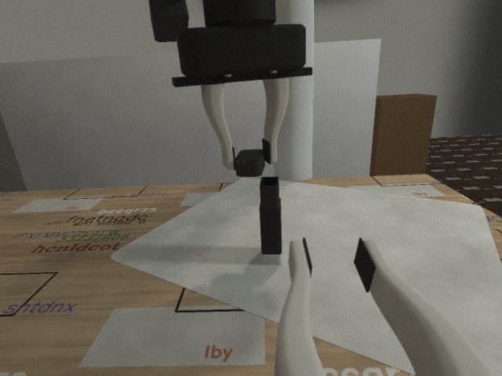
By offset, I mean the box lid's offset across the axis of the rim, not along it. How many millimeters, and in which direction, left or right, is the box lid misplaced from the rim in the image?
15.4 mm, left
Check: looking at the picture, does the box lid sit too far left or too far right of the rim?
Too far left
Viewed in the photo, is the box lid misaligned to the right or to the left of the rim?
Left
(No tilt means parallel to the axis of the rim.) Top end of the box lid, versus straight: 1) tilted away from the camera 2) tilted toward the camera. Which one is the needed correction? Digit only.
1
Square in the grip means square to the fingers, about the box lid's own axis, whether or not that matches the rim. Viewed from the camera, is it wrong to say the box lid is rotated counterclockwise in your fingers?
Yes
